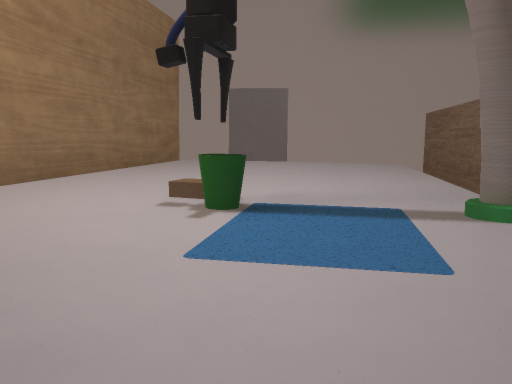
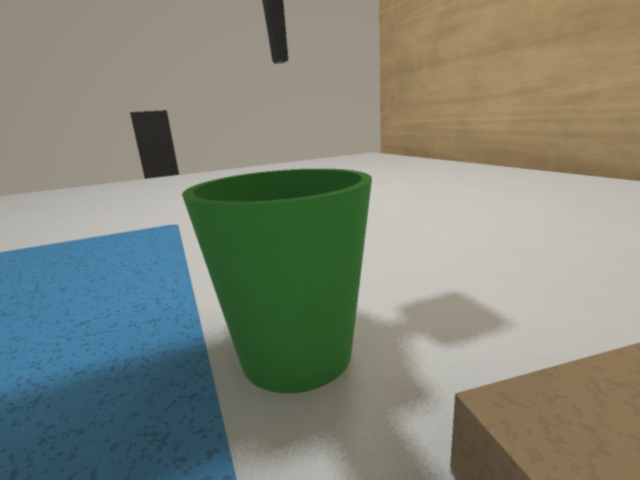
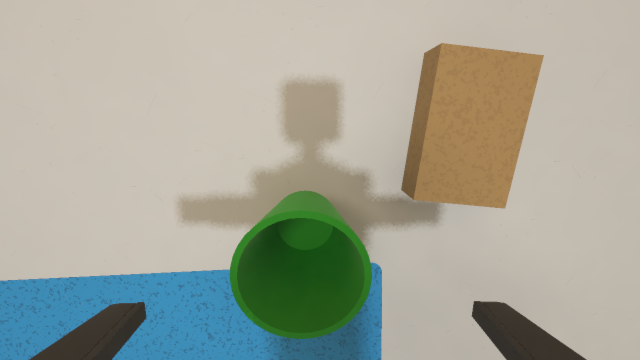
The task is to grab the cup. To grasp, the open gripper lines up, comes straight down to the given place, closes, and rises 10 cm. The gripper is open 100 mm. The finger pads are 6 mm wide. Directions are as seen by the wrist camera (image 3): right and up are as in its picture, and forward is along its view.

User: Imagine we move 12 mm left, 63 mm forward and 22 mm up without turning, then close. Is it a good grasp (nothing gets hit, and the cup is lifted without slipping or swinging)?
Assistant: No
